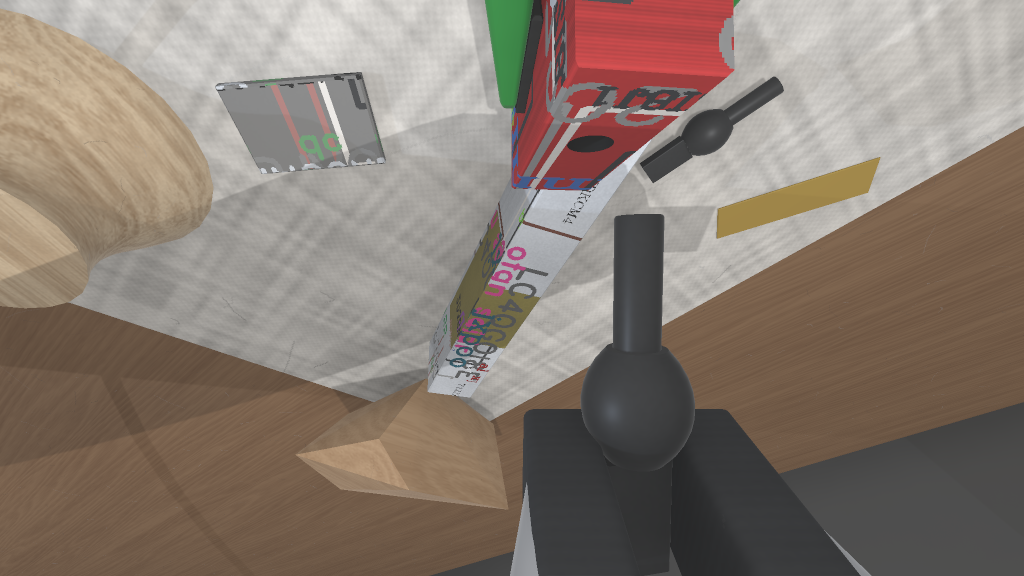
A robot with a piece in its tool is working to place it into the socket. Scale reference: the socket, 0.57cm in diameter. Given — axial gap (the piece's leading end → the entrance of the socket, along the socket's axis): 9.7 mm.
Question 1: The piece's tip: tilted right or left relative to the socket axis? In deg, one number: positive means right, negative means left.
1
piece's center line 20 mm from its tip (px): (635, 385)
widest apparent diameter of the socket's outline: 47 px
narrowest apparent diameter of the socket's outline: 17 px
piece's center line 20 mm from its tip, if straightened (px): (640, 391)
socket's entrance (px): (590, 144)

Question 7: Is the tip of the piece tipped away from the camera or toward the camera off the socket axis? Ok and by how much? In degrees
7° toward

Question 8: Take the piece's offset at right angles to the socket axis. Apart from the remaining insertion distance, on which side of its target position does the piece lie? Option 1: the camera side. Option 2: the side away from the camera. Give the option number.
1

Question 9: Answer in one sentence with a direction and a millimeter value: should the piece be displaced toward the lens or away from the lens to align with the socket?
It should be displaced 3 mm away from the lens.
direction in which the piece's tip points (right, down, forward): [-0.01, -1.00, -0.10]
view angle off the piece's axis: 86°
